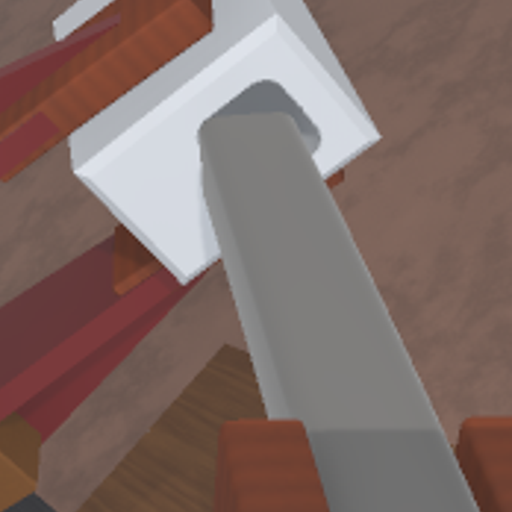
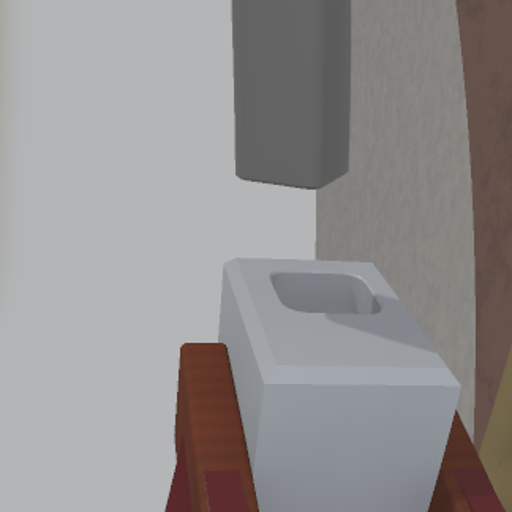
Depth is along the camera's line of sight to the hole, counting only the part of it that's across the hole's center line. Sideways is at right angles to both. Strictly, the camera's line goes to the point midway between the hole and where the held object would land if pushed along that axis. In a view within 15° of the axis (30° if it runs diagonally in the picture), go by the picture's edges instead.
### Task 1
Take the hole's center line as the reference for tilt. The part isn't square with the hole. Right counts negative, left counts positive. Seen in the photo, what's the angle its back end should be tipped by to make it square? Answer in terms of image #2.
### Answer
-4°
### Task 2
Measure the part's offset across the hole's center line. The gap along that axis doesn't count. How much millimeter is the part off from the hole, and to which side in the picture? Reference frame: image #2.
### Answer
5.3 mm to the left
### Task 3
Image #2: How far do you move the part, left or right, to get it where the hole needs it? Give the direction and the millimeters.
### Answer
5.3 mm right
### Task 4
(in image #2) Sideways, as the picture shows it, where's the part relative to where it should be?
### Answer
Too far left
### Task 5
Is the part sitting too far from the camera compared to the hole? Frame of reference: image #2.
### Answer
No
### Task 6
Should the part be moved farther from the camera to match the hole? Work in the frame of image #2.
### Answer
Yes
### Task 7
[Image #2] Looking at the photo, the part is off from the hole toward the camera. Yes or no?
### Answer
Yes
